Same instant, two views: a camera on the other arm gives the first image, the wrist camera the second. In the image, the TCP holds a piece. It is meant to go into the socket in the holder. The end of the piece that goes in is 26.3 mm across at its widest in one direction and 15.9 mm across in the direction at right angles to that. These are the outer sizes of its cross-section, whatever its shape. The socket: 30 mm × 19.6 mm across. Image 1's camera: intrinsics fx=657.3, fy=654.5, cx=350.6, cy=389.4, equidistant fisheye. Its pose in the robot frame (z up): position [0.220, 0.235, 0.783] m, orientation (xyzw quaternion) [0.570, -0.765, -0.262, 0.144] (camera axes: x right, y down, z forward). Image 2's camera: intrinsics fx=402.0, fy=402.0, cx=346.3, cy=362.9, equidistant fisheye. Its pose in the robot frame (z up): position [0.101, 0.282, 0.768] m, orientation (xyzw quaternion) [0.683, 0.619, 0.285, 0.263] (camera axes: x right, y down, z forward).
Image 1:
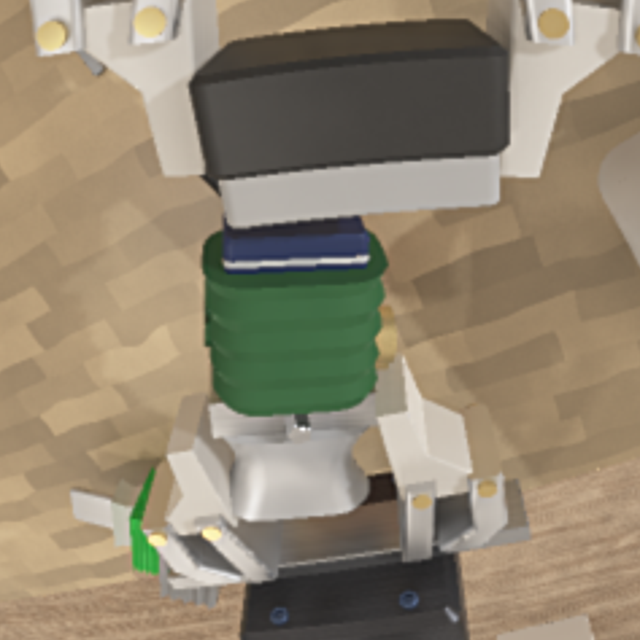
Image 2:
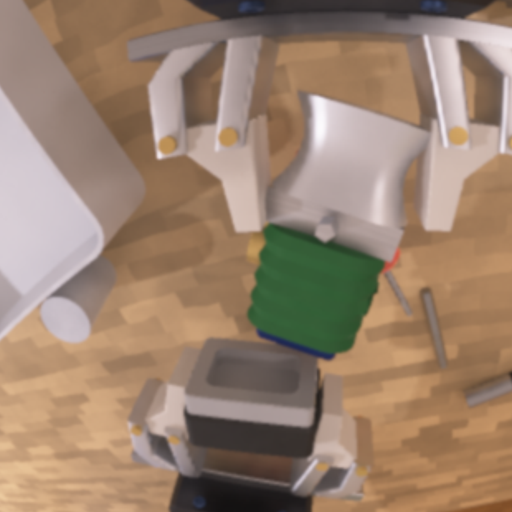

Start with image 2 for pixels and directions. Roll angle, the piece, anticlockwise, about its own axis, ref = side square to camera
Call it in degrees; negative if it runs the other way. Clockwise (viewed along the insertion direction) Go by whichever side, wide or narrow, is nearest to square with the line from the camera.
-5.2
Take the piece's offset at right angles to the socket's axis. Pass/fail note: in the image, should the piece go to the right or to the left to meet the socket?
To the left
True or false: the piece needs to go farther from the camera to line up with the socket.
False
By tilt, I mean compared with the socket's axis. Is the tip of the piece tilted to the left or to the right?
The tip is tilted to the left.
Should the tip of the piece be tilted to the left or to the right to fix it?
The tip should be tilted to the right.
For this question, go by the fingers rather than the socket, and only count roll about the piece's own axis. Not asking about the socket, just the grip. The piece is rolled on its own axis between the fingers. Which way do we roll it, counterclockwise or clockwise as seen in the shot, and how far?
Counterclockwise, 9.7°
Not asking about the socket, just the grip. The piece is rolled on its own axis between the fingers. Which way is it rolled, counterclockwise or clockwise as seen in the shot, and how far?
Clockwise, 9.7°
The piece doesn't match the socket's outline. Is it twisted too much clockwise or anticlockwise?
clockwise
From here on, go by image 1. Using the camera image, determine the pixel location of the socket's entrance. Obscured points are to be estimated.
x=361, y=178
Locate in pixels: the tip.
x=293, y=218
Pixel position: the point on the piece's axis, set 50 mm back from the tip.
x=293, y=419
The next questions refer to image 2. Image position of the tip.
x=299, y=336
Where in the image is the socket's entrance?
x=254, y=369
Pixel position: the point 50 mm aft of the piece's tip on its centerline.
x=343, y=190
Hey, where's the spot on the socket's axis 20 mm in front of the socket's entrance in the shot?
x=254, y=318
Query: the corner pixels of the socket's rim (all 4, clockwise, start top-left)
x=217, y=346, x=302, y=355, x=297, y=395, x=203, y=385
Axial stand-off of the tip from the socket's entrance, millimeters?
9.6 mm
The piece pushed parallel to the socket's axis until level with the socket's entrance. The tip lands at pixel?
x=297, y=358
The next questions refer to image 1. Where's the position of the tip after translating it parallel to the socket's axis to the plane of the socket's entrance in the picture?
x=286, y=170
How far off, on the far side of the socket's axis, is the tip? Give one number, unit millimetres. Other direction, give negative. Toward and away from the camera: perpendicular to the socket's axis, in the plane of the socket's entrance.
+9.0
